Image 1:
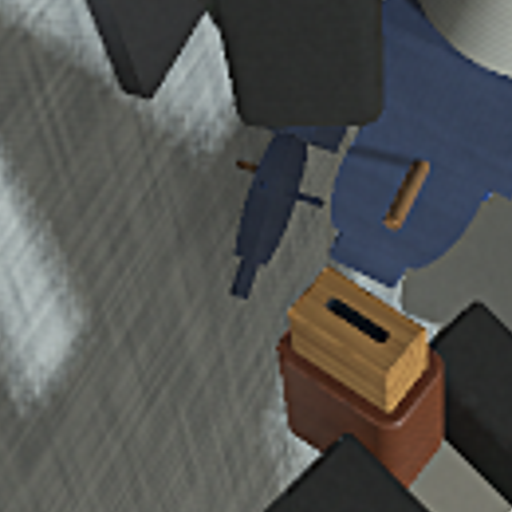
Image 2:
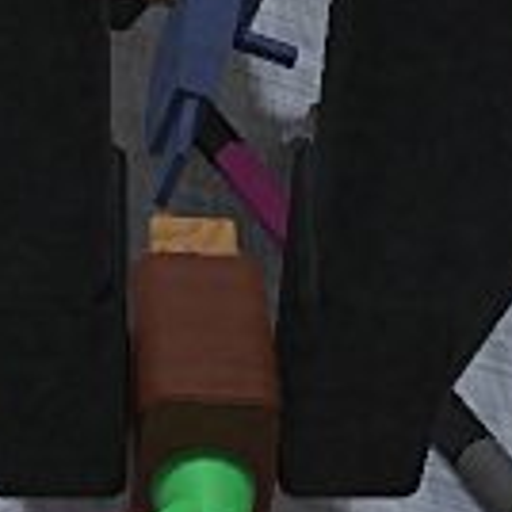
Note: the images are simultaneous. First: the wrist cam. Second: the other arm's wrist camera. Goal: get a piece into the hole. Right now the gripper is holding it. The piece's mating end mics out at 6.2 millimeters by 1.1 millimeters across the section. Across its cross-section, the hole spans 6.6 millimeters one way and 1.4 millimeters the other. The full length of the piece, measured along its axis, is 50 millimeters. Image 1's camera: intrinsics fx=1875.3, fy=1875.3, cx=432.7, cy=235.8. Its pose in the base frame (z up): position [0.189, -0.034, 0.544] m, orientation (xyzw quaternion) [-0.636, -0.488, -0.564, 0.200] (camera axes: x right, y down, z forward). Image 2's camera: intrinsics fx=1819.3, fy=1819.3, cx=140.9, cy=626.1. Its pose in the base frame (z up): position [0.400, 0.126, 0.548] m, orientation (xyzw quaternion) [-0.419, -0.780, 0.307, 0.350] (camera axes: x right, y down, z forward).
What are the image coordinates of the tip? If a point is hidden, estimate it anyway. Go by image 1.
(362, 268)
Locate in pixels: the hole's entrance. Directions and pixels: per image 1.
(357, 320)
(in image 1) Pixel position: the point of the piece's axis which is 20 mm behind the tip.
(429, 149)
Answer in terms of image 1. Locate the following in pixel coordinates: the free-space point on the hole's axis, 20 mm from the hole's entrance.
(349, 203)
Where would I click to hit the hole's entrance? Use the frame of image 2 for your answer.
(185, 283)
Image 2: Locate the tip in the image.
(171, 181)
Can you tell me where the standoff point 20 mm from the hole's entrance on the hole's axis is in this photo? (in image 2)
(173, 148)
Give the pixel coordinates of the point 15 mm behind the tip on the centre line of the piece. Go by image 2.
(192, 53)
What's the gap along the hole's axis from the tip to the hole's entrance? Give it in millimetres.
12.0 mm
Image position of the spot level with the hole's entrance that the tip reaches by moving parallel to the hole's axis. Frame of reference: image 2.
(177, 264)
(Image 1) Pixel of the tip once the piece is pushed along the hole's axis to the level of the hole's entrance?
(366, 334)
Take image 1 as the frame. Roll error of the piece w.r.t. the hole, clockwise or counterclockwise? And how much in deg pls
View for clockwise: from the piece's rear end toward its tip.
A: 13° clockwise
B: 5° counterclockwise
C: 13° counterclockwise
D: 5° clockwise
C
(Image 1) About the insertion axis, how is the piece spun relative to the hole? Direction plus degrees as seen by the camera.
CCW 13°
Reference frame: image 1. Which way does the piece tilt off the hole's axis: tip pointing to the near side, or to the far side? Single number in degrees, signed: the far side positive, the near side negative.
3
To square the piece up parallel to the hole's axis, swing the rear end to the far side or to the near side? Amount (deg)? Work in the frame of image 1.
3° to the far side
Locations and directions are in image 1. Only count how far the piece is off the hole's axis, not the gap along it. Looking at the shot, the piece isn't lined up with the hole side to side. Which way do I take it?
Left
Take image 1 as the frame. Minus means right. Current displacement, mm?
-0.7 mm
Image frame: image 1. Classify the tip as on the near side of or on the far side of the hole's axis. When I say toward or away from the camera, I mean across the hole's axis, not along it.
Near side
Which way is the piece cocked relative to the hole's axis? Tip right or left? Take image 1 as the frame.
Left
